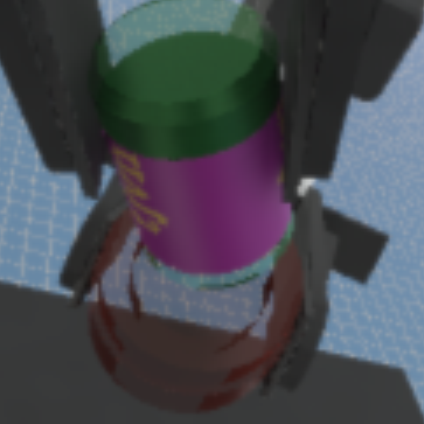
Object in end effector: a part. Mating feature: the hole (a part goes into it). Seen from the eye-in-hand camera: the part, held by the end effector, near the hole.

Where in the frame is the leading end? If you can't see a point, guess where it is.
(218, 231)
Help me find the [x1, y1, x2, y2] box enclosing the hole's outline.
[132, 207, 273, 338]
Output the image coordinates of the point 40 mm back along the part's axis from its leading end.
(180, 54)
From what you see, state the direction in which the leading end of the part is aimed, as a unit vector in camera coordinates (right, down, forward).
[0.11, 0.65, 0.75]
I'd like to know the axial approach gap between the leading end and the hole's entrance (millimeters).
21 mm
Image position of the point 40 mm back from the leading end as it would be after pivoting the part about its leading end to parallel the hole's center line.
(272, 87)
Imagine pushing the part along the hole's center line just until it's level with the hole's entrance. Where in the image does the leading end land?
(199, 281)
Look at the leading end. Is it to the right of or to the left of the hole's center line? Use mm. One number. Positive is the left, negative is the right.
0
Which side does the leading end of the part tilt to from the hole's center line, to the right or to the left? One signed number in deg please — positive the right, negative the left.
19
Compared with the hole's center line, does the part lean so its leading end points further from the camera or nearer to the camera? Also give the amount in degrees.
nearer, 2°
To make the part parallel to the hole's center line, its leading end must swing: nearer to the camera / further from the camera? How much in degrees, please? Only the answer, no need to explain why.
further, 2°
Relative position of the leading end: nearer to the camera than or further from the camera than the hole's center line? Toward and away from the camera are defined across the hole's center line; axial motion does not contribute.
nearer
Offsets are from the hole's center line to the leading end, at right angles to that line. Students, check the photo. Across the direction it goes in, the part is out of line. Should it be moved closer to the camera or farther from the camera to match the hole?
Farther
